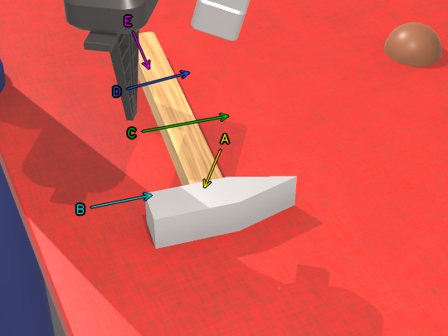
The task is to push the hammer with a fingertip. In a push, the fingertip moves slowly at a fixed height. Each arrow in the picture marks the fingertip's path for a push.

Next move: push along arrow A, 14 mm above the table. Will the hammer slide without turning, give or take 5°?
No
